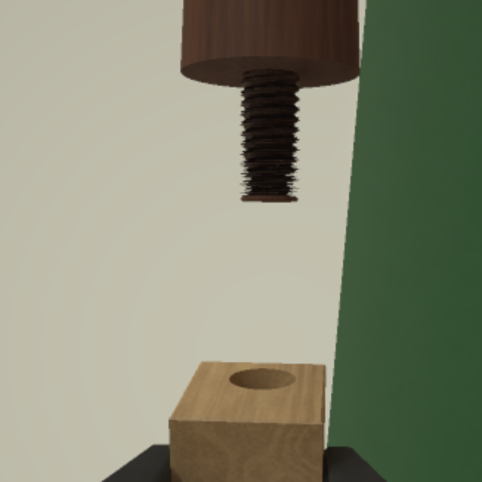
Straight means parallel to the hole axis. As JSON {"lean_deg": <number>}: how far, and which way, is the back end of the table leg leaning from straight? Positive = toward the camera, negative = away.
{"lean_deg": -7}
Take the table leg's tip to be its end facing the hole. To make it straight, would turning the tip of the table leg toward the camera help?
No
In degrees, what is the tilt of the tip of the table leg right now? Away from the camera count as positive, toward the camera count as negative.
-7°
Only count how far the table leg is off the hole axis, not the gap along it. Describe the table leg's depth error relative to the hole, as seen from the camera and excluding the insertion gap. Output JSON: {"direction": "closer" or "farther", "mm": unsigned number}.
{"direction": "farther", "mm": 3.0}
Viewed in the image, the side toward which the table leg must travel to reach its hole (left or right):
Left
